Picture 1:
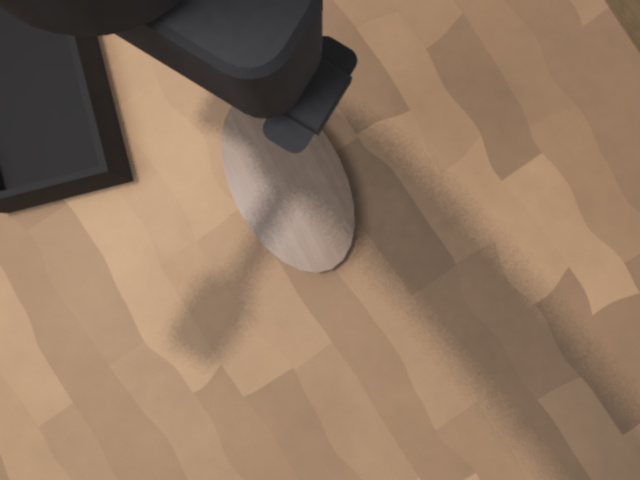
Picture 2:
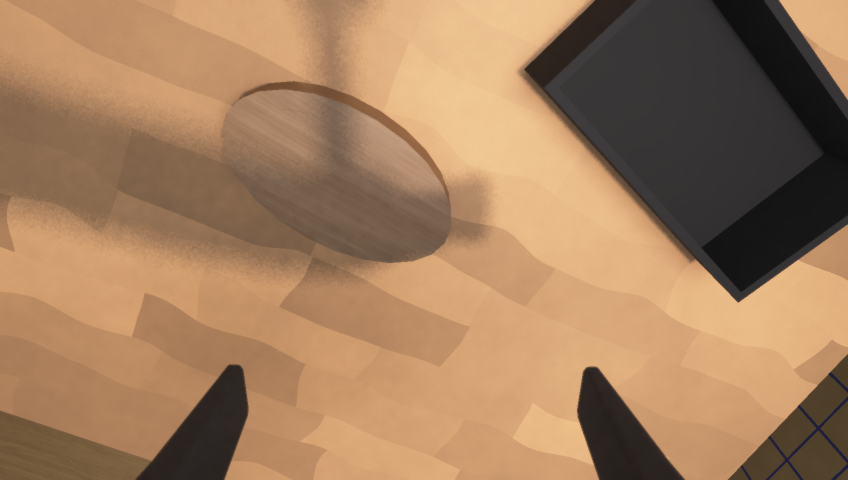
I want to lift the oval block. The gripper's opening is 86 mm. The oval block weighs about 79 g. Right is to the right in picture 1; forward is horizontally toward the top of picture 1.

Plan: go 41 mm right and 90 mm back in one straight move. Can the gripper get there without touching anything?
Yes.
